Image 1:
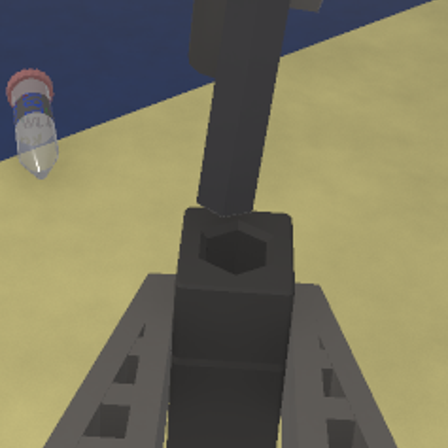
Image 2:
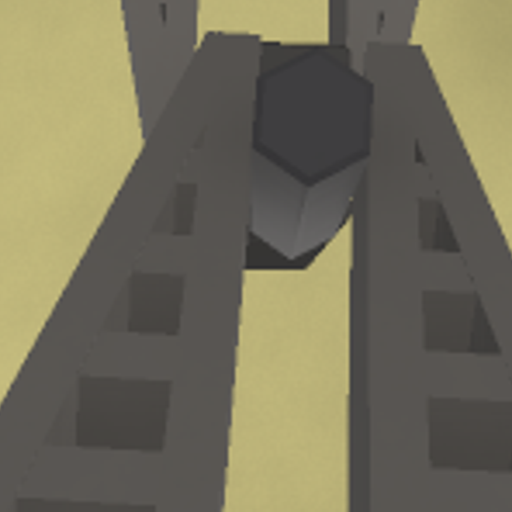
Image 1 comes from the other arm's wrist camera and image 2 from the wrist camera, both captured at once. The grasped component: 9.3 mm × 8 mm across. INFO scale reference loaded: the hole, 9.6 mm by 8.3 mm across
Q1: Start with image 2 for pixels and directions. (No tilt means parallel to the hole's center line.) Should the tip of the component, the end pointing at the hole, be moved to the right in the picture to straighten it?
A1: No

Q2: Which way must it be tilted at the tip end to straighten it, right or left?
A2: left

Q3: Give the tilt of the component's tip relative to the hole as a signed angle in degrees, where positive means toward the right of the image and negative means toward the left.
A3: +4°

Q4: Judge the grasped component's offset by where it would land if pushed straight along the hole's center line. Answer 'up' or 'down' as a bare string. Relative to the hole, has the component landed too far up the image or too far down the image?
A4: down

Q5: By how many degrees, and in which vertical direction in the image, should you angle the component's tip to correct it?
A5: 2° down

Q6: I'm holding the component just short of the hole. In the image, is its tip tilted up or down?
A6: Up

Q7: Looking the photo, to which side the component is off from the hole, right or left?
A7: Right

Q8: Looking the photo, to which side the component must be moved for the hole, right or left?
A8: Left
